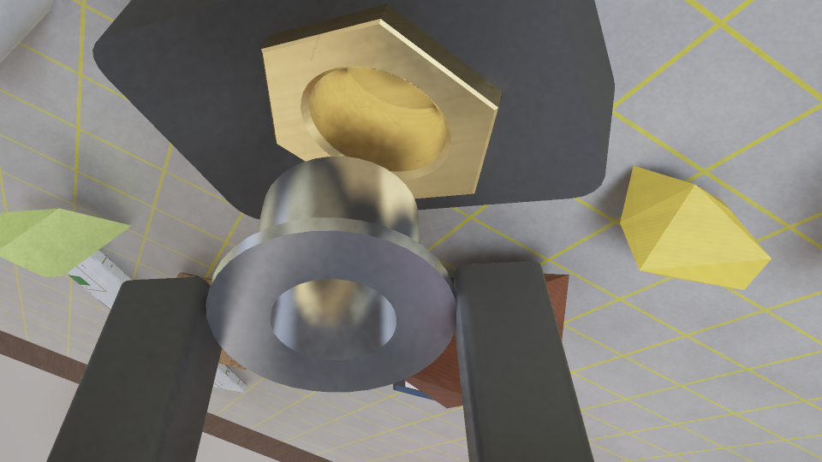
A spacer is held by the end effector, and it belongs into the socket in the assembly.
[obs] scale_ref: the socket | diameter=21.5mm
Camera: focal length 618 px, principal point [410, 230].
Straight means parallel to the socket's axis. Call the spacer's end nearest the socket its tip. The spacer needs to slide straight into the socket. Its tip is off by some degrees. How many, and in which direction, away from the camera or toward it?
19 degrees, away from the camera.
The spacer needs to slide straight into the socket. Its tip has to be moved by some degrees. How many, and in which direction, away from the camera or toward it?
19 degrees, toward the camera.
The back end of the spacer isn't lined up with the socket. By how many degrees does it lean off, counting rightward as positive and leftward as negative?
+11°
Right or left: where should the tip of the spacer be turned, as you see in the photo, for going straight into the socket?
right
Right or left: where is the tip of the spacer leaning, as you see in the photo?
left
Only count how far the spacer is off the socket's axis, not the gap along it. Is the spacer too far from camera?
Yes
